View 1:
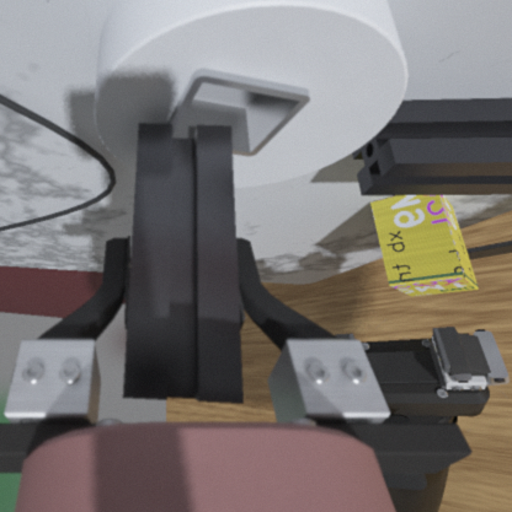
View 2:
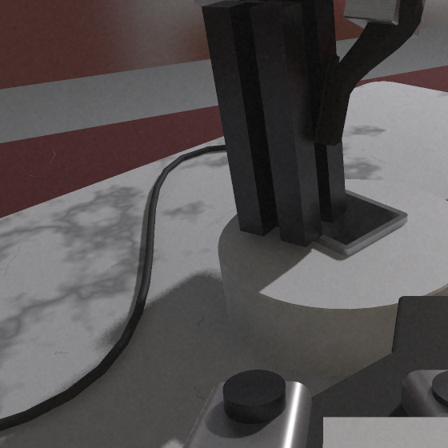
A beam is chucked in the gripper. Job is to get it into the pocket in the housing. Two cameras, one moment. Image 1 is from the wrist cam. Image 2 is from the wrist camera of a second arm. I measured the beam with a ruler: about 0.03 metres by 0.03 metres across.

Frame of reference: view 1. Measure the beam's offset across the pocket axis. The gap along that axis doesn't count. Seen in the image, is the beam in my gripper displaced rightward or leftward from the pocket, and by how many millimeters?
Leftward, 16.7 mm

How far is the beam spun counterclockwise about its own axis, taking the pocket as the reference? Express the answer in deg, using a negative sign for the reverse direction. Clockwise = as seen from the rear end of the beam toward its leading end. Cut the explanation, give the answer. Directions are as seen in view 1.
+15

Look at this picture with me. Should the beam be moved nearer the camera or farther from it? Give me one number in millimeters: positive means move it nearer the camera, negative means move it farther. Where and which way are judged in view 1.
+11.4 mm

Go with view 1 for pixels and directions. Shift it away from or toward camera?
Toward

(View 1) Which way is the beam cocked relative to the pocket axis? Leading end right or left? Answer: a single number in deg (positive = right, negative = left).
+2

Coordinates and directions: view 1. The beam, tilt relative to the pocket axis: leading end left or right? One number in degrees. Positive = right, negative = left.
+2

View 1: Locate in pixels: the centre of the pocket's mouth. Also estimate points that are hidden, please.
(229, 122)

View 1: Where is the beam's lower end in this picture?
(181, 147)

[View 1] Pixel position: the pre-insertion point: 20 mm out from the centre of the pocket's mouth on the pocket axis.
(234, 176)

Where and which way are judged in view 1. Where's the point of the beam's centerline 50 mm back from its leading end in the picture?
(179, 287)

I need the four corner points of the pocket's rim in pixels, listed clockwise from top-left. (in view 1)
(202, 82), (300, 101), (250, 152), (169, 140)

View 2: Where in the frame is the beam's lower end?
(294, 220)

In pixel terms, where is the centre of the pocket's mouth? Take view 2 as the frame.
(344, 216)

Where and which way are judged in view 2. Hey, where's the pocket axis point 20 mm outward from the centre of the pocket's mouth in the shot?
(343, 170)

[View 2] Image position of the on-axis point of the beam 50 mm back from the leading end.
(279, 94)

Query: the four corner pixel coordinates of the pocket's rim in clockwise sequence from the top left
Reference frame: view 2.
(289, 218), (343, 192), (400, 214), (346, 245)

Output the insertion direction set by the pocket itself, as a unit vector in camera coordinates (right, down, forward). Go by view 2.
[0.04, 0.86, 0.51]

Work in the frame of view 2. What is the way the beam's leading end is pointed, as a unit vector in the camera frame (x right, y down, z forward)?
[0.07, 0.86, 0.51]

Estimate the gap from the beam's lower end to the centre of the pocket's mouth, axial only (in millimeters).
1.4 mm

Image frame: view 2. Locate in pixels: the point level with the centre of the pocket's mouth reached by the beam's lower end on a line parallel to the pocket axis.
(294, 223)

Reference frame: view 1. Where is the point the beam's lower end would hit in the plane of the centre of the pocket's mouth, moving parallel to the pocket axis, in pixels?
(181, 144)
